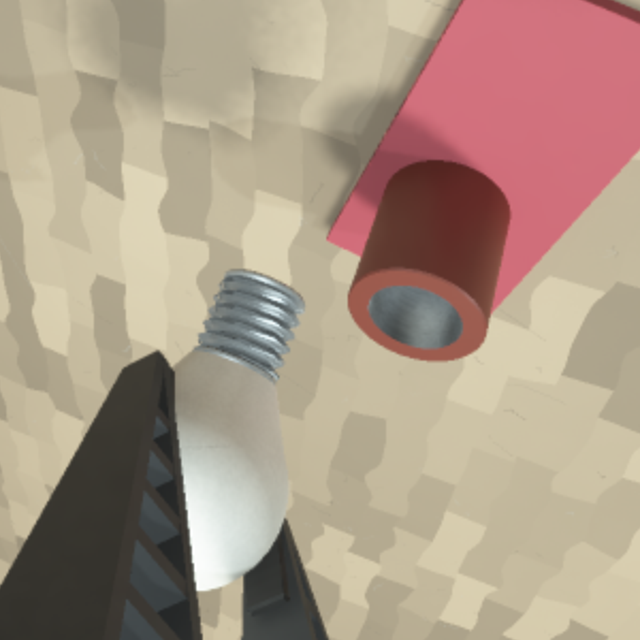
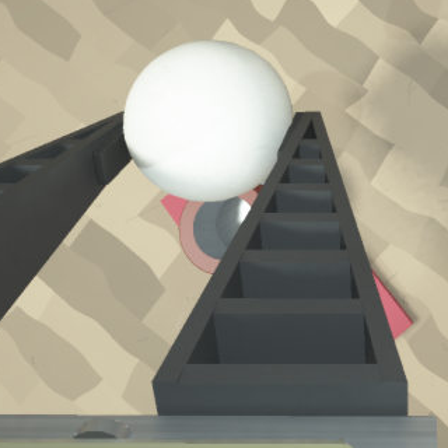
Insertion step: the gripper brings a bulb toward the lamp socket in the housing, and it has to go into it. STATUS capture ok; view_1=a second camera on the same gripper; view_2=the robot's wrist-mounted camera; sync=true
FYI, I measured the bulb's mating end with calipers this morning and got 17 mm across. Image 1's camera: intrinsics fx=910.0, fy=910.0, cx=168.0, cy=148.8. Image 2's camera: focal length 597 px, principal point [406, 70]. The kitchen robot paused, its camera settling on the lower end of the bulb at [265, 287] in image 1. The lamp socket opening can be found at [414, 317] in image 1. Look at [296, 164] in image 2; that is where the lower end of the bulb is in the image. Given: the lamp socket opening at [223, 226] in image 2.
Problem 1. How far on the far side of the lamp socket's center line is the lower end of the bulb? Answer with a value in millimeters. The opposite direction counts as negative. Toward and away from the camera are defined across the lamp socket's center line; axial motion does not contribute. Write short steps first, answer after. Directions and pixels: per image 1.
Image 1: leading end at [265, 287], lamp socket at [414, 317]
Image 2: leading end at [296, 164], lamp socket at [223, 226]
Let g be the gap along the axis, d the offset away from image 1's camera, and s the offset to the right in image 1
s ≈ -28.2 mm
In image 1 it looks 3.0 mm out along the axis: 0.78 g + 0.62 d + 0.06 s = 3.0
In image 2 it looks -12.1 mm across the axis (down is positive): -0.8 d + 0.6 s = -12.1
Solving: g = 10.8 mm, d = -6.0 mm
So: -6.0
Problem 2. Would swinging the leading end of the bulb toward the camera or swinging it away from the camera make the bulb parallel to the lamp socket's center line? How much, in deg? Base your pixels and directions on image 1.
20° away
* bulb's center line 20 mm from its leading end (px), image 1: [226, 386]
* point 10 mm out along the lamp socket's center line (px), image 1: [403, 358]
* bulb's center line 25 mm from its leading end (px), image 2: [244, 137]
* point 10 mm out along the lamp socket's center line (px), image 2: [209, 229]
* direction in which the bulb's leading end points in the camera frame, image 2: [0.33, 0.39, 0.86]
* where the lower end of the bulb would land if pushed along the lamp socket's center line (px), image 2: [305, 165]
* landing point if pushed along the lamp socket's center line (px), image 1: [282, 248]
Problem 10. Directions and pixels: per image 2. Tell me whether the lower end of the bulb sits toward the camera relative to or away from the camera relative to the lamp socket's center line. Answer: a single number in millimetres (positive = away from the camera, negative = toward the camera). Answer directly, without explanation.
-24.6
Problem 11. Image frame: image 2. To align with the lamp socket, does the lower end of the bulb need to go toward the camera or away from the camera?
away
